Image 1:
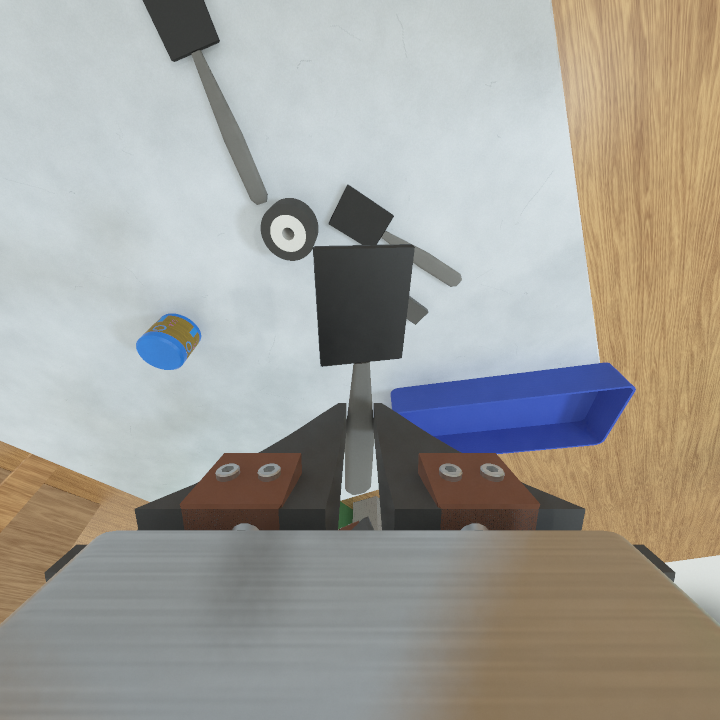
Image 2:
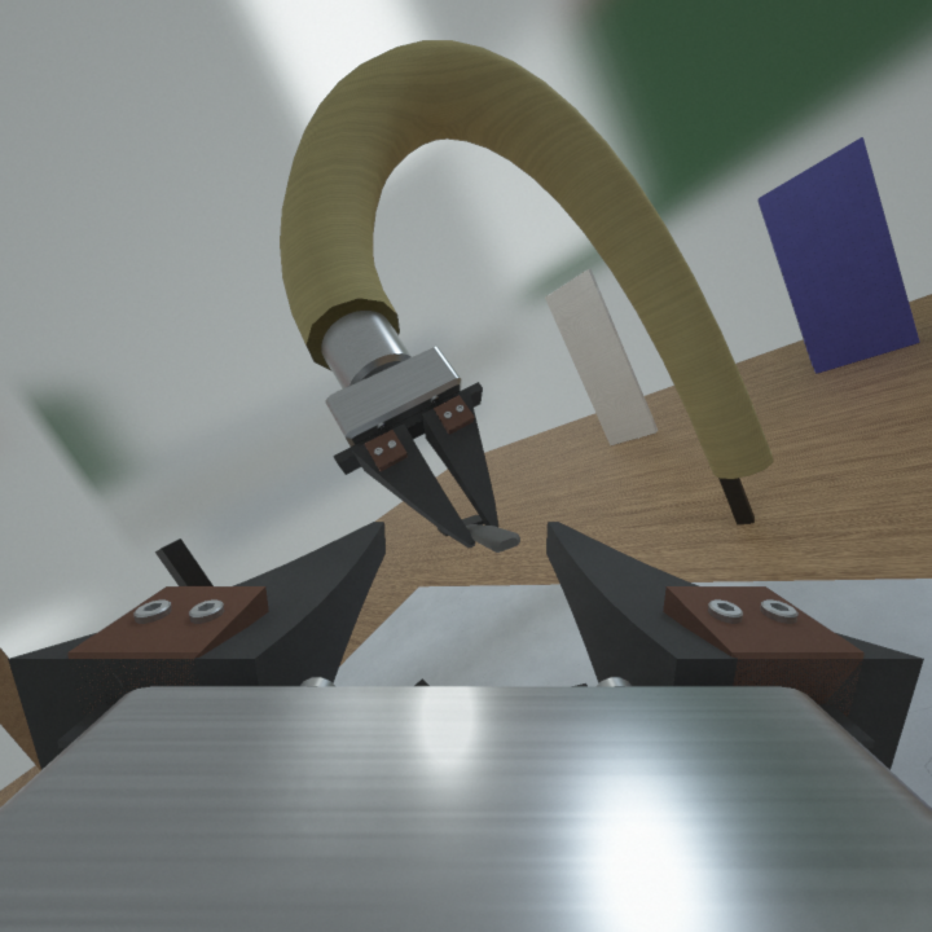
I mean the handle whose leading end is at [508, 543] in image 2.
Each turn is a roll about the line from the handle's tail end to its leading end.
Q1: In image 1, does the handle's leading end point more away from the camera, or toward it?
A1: Away
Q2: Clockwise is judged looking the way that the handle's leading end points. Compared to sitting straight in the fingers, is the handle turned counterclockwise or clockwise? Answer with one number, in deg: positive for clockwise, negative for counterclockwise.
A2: -13
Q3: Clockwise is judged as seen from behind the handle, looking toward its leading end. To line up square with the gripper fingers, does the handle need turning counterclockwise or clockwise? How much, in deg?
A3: Clockwise, 13°
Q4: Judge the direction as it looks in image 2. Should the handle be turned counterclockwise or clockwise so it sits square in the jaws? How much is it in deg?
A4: Counterclockwise, 13°
